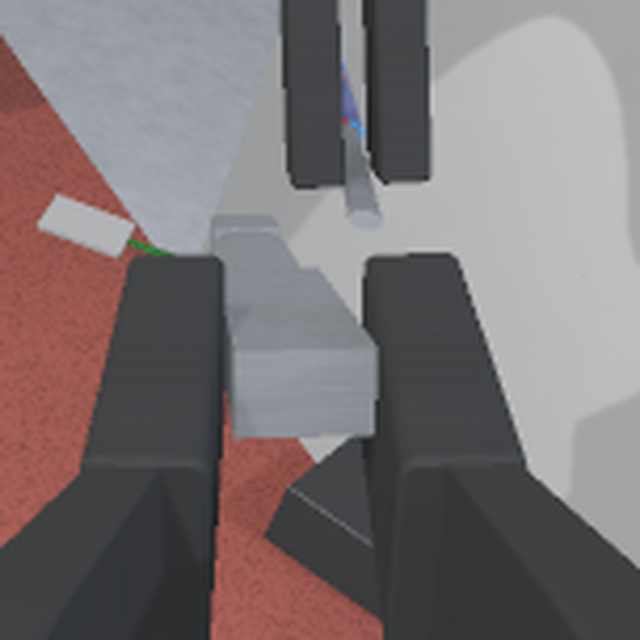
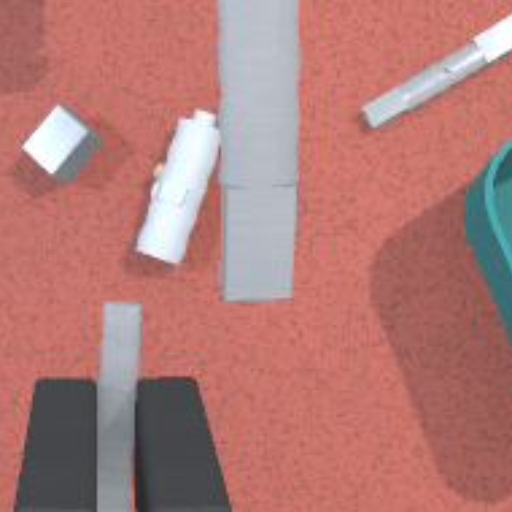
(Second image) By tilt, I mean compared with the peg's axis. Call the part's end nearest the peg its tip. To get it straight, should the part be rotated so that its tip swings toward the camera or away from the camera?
Toward the camera
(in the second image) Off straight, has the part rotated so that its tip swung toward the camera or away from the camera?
Away from the camera
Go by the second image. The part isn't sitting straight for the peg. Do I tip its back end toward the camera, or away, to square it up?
Away
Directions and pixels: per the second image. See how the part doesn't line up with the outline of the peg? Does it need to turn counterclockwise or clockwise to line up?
clockwise
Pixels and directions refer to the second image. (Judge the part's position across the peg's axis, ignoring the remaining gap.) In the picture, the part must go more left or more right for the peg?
More left
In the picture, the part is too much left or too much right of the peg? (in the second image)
Too much right
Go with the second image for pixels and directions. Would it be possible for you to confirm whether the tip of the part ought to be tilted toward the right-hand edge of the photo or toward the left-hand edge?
It ought to be tilted toward the left-hand edge.
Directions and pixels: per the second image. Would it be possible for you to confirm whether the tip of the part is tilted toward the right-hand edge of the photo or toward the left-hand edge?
It is tilted toward the right-hand edge.
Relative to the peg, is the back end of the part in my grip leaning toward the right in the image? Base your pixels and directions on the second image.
No
